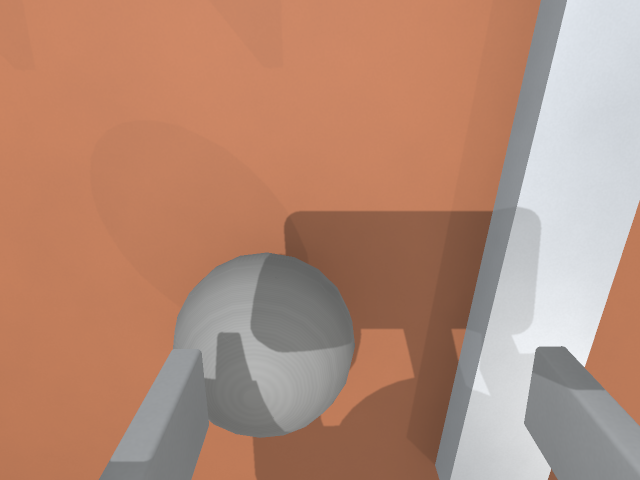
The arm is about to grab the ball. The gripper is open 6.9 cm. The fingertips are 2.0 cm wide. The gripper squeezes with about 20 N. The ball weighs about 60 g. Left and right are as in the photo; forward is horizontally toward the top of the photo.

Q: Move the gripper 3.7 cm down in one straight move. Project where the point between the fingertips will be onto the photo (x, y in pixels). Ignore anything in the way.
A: (354, 306)

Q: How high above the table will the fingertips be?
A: 3.9 cm

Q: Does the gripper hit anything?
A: Yes

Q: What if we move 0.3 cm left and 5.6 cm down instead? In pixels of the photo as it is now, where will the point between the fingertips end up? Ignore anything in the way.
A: (342, 280)

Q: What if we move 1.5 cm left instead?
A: (299, 384)

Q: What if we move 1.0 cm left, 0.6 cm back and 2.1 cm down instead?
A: (321, 354)
